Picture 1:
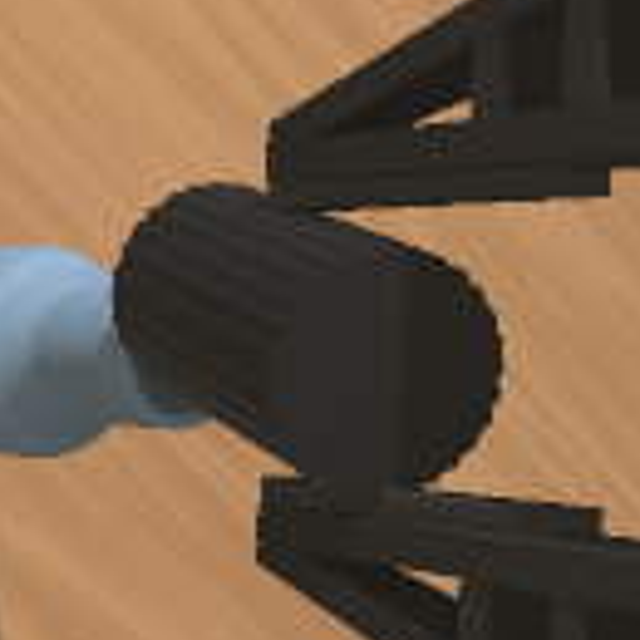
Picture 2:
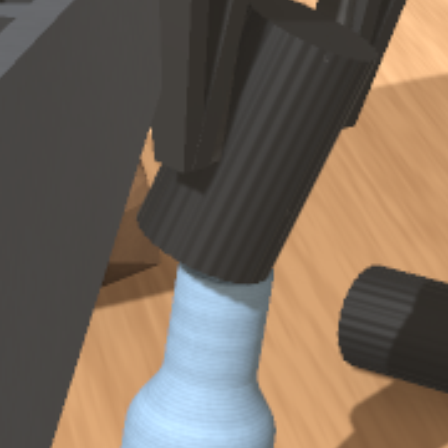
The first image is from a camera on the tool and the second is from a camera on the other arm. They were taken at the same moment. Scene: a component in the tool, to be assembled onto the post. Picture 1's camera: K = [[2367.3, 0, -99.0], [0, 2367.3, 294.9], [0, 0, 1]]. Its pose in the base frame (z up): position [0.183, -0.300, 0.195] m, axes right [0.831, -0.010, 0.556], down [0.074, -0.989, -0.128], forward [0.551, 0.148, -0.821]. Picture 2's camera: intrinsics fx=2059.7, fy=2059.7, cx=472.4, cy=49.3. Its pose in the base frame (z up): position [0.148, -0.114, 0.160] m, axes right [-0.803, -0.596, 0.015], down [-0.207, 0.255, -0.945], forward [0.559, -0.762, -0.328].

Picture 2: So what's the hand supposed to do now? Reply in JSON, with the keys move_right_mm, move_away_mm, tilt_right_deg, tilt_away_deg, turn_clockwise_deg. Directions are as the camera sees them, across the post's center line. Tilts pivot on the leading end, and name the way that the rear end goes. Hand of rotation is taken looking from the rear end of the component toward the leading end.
{"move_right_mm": 3.2, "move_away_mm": 4.2, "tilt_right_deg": -16, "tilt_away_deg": -2, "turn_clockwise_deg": 0}

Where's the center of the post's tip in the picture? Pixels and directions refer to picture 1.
(183, 357)

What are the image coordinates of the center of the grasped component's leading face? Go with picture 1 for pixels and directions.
(213, 290)

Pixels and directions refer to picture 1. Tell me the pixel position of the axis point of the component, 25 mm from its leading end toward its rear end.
(357, 360)

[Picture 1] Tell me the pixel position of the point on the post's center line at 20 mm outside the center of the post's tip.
(343, 363)

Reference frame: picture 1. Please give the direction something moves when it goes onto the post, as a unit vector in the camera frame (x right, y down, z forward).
[-0.46, 0.00, 0.89]

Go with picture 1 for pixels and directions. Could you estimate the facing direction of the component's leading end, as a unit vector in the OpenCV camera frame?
[-0.26, -0.19, 0.95]

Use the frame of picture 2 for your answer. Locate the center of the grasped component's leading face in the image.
(203, 245)

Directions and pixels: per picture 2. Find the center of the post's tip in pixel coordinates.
(227, 265)

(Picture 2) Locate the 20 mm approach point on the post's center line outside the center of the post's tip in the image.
(252, 109)

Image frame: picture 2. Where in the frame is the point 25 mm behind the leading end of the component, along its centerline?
(294, 59)

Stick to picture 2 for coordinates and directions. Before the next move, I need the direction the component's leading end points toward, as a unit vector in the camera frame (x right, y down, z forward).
[-0.45, 0.87, 0.21]

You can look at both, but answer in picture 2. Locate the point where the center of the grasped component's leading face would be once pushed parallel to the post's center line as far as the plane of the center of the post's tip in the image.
(198, 275)

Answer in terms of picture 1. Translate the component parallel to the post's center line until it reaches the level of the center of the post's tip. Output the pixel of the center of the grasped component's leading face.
(185, 290)

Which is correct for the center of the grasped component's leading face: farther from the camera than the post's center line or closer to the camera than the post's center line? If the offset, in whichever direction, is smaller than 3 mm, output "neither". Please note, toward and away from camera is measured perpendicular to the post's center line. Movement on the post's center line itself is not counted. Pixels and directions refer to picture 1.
neither
